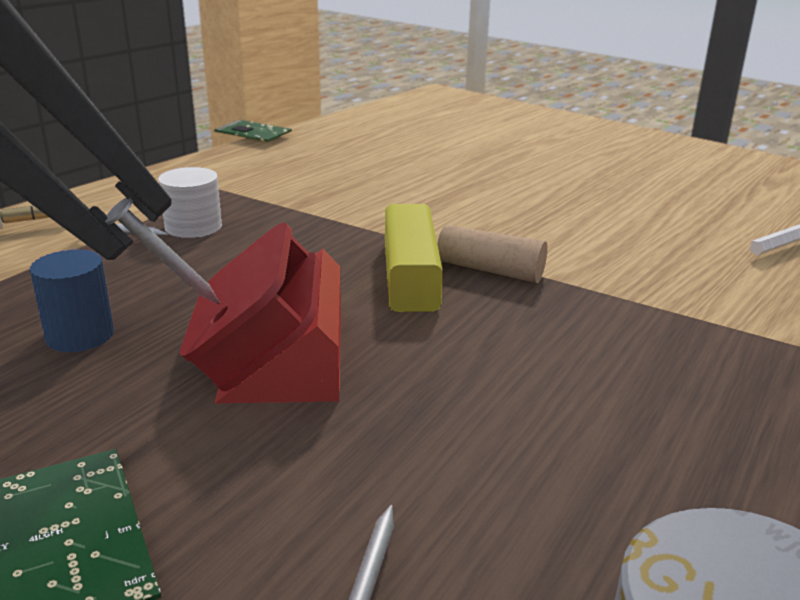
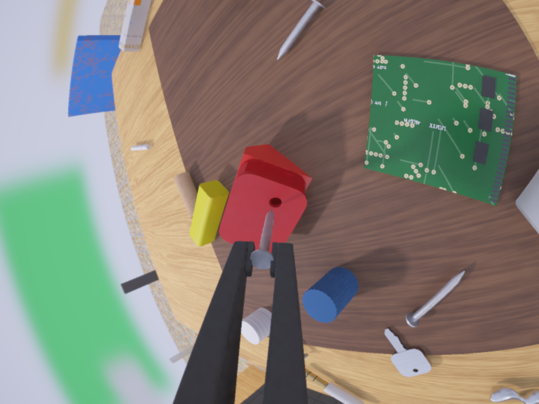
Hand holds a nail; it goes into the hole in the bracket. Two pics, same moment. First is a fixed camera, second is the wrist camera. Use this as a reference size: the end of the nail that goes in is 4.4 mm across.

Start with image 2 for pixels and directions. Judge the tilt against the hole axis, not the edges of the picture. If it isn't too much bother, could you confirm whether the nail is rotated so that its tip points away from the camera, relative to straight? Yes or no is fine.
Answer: Yes
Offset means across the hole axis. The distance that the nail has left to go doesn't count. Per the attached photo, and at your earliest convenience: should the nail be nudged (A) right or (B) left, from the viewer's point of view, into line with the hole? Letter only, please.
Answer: A
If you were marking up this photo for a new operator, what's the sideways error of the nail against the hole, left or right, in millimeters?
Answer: Left, 1.7 mm
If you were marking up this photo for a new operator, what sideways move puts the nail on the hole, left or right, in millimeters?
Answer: Right, 1.7 mm
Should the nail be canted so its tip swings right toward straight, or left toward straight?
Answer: Left
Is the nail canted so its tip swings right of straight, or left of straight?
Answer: Right
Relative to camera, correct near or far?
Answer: Near
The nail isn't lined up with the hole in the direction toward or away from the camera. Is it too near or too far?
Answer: Too far
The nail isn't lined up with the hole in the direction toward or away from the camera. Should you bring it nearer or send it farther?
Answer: Nearer
